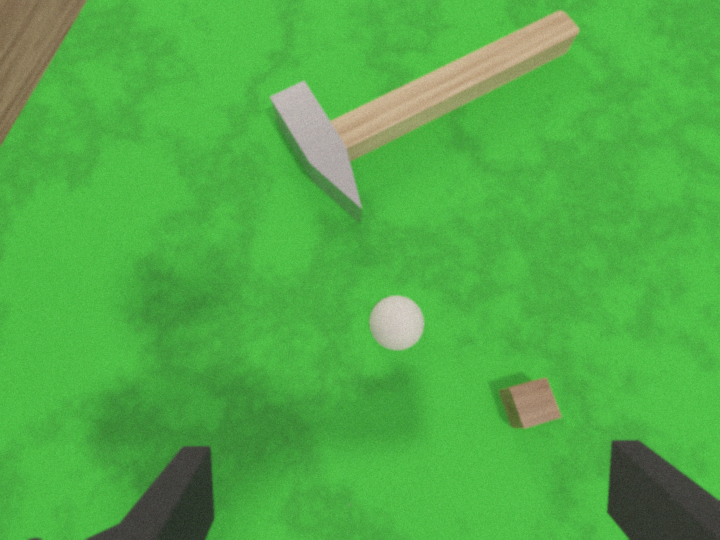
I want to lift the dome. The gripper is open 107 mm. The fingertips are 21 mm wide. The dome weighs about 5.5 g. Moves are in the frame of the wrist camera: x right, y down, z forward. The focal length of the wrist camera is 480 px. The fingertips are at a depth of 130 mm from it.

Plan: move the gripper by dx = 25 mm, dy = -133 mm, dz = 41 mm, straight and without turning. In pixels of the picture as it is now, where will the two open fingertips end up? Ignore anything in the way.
(317, 56) and (617, 54)

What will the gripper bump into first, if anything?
Nothing

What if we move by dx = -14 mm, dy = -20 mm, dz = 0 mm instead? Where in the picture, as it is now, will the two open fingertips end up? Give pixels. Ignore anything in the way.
(159, 408) and (556, 402)
